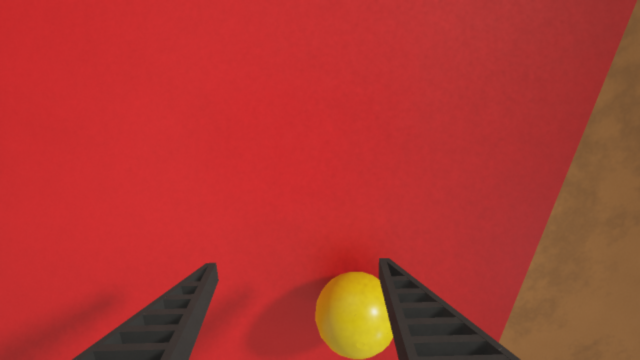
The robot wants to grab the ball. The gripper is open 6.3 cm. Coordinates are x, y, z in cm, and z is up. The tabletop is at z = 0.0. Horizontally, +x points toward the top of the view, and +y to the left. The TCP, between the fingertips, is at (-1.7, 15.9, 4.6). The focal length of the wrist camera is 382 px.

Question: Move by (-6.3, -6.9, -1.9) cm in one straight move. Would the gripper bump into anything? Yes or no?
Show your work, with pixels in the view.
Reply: Path of the gripper's tip: (298, 269) to (442, 355)
Height above the table: 4.6 cm to 2.7 cm
After 6.1 cm, a finger hits the ball at (328, 337).
Answer: Yes

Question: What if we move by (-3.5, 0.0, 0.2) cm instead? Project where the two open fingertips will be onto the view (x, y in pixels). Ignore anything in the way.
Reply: (224, 345) and (374, 341)

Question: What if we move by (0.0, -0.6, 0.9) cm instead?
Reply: (228, 285) and (398, 280)

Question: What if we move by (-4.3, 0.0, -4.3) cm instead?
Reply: (244, 292) and (362, 289)

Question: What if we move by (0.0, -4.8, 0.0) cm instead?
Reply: (340, 270) and (501, 266)

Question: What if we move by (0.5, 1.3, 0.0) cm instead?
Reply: (181, 259) and (344, 255)

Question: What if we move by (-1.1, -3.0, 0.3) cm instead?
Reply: (294, 299) and (454, 295)
